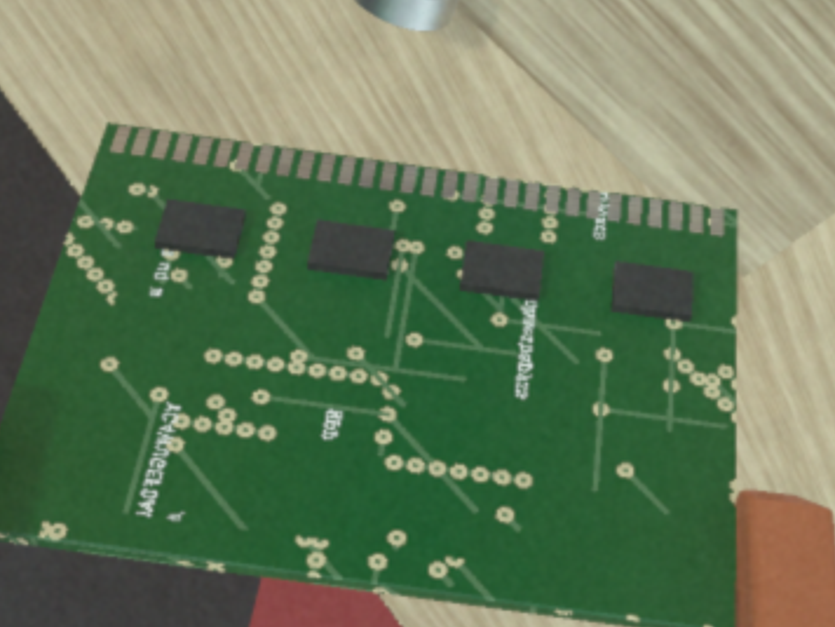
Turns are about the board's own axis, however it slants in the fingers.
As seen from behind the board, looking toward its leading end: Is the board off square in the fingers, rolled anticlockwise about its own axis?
yes

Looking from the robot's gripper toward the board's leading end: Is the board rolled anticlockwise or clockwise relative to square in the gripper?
anticlockwise

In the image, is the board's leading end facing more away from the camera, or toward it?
away

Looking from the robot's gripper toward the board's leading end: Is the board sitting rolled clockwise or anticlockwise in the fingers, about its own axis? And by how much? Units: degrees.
2° anticlockwise

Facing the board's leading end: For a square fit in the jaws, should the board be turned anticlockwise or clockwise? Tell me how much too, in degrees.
2° anticlockwise
